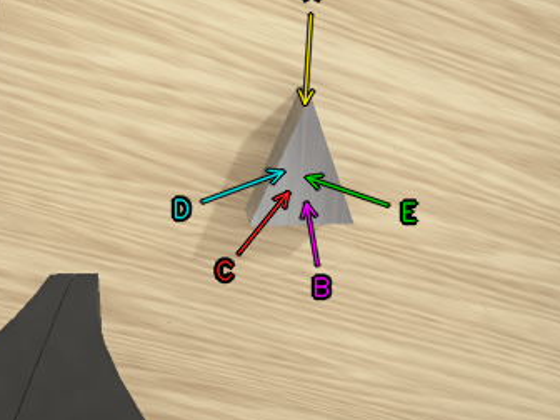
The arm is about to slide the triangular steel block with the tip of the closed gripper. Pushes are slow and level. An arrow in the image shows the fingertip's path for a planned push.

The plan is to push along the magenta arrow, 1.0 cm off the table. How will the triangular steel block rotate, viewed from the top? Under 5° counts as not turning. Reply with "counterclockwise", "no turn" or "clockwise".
no turn
